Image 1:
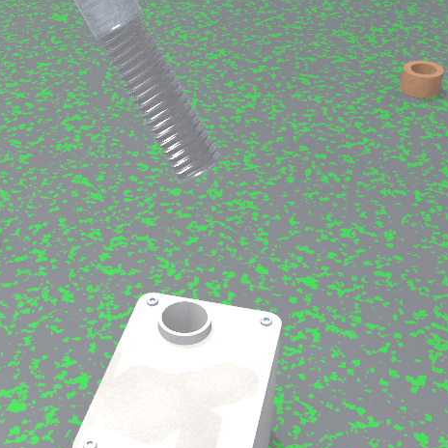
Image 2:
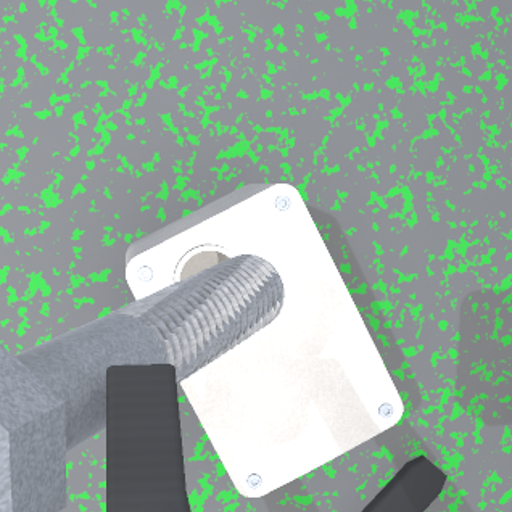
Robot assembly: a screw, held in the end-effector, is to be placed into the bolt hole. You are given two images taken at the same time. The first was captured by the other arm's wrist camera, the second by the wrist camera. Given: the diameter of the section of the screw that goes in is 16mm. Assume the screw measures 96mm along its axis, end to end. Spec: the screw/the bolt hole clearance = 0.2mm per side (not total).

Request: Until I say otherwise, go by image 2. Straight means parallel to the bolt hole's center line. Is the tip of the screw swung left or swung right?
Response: It's swung right.
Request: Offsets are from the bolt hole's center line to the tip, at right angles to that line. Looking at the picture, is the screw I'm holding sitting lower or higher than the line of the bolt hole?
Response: higher
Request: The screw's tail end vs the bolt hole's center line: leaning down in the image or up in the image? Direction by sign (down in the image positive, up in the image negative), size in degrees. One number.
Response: +7
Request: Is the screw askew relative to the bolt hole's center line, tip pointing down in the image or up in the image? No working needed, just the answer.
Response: Up
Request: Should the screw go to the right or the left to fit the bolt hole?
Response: It should go to the left.
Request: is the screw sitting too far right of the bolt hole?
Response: yes
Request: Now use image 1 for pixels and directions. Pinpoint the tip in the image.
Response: [199, 169]
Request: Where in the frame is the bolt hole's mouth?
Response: [184, 316]
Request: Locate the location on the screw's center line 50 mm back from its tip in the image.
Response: [117, 22]
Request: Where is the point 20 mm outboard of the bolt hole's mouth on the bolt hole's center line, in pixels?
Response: [184, 273]
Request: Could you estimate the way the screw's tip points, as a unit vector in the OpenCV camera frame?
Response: [0.49, 0.81, 0.31]
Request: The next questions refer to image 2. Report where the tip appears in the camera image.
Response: [250, 290]
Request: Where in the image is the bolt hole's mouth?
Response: [209, 280]
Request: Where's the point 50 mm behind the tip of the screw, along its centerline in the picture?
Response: [121, 361]
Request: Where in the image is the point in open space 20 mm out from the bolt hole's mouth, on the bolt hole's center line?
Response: [216, 288]
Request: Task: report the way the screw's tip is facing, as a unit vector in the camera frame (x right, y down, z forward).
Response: [0.49, -0.05, 0.87]
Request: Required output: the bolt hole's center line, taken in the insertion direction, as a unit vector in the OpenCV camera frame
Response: [-0.04, 0.08, 1.00]
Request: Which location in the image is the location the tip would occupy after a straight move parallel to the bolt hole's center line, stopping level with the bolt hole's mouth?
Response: [220, 264]
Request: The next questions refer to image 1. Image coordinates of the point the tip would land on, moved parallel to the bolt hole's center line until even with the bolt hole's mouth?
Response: [198, 314]
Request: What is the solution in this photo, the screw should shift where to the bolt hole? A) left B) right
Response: A
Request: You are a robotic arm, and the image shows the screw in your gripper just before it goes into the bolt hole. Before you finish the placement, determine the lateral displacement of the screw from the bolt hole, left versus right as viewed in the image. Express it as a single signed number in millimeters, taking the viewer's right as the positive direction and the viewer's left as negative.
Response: +5.0 mm
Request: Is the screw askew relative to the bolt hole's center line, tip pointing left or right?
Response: Right
